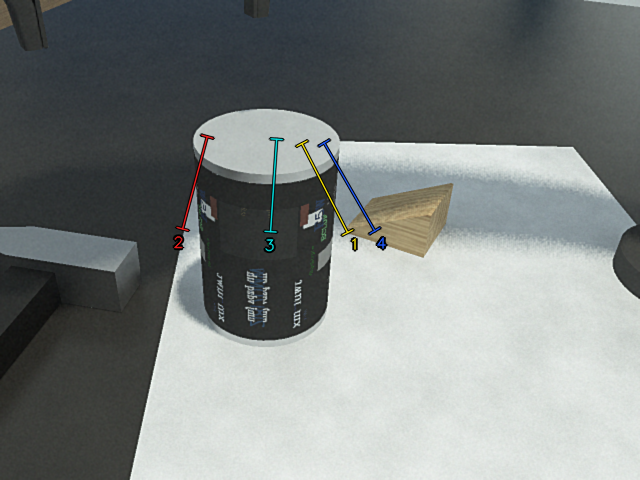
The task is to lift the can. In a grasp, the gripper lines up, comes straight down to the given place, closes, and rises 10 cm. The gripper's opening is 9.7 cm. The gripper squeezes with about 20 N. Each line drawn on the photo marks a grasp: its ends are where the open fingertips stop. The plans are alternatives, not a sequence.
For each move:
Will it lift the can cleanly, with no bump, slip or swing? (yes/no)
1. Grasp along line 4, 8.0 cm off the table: no
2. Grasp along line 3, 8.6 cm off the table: yes
